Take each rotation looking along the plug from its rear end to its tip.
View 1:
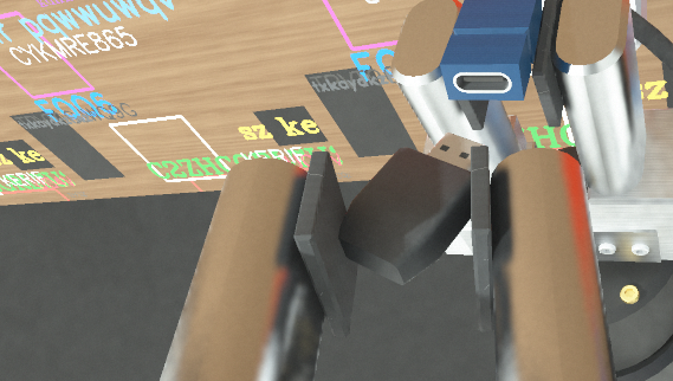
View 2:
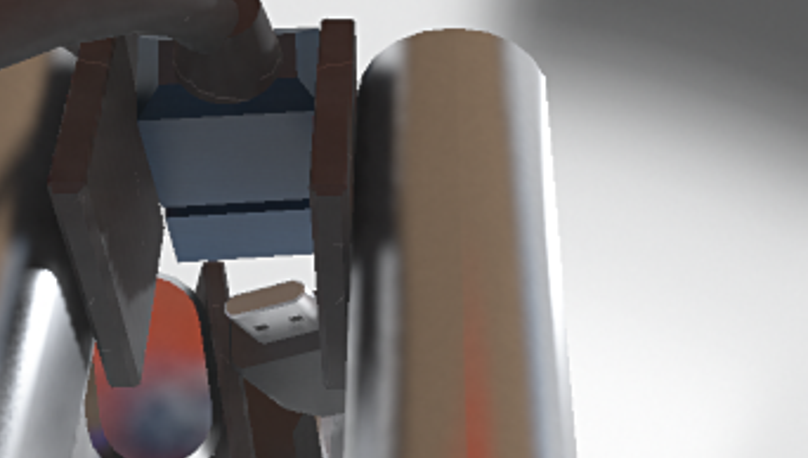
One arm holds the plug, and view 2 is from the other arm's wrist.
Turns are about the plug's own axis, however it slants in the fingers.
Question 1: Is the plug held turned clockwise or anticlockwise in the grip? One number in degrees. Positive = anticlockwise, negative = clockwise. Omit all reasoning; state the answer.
8
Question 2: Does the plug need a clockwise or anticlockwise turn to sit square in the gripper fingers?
Clockwise
